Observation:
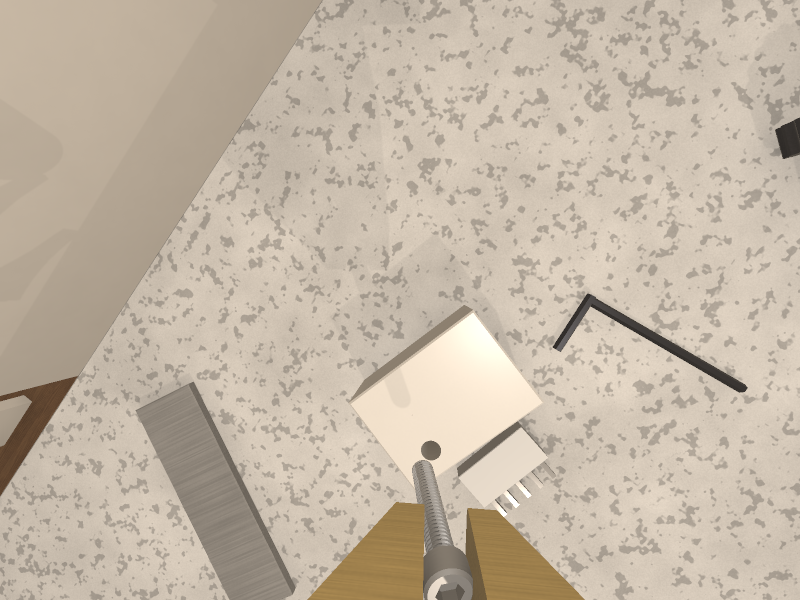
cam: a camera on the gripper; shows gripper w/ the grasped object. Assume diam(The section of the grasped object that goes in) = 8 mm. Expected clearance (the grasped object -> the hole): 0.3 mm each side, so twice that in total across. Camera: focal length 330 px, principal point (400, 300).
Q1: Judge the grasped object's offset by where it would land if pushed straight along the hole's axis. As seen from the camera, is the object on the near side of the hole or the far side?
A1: near

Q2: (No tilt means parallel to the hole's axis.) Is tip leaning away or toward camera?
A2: toward

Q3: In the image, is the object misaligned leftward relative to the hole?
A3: Yes

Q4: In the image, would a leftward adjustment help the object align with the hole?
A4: No

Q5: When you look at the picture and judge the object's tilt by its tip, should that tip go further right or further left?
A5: The tip should go further right.

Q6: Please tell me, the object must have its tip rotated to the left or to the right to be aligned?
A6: To the right.
